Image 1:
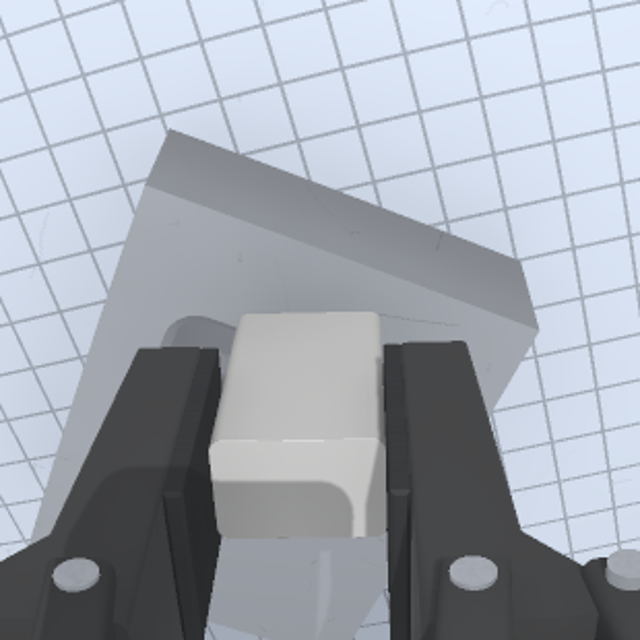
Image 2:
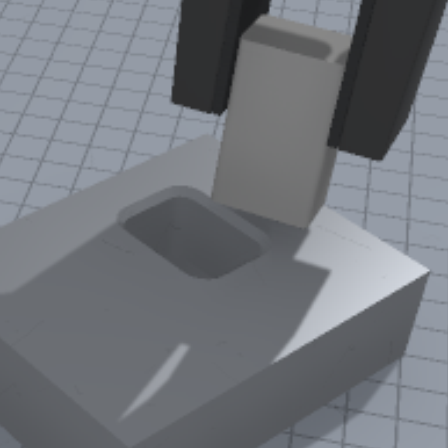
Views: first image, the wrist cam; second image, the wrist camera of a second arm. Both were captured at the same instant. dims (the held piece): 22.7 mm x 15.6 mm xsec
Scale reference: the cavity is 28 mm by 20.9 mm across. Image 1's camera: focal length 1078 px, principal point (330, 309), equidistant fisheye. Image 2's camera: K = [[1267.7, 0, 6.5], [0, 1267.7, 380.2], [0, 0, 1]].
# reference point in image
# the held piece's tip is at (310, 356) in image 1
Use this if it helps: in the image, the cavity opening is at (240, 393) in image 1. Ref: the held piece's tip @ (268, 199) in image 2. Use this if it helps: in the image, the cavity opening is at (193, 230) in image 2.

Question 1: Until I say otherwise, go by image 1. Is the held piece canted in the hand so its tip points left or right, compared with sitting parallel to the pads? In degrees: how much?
0°

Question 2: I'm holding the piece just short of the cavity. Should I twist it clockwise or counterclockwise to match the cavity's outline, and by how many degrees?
Clockwise, 24 degrees.

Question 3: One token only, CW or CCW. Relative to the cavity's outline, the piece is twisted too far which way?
CCW

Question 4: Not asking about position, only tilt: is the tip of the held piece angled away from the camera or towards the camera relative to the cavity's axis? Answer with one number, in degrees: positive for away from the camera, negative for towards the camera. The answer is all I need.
5

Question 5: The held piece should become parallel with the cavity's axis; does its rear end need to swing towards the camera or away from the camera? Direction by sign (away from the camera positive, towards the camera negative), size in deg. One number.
5

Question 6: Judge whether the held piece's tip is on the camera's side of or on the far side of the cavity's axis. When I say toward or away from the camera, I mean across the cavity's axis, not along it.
Camera's side

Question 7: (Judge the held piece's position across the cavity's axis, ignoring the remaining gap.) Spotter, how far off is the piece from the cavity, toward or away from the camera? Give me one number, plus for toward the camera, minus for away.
+13.1 mm
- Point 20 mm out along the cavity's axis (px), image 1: (228, 465)
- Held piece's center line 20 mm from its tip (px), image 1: (305, 420)
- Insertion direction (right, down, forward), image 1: [0.02, -0.51, 0.86]
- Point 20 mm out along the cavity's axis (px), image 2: (204, 154)
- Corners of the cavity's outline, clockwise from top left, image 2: (116, 217), (183, 185), (271, 243), (203, 279)
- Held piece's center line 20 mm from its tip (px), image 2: (286, 118)
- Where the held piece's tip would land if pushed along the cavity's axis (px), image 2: (264, 221)
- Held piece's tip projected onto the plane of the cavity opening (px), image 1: (312, 337)
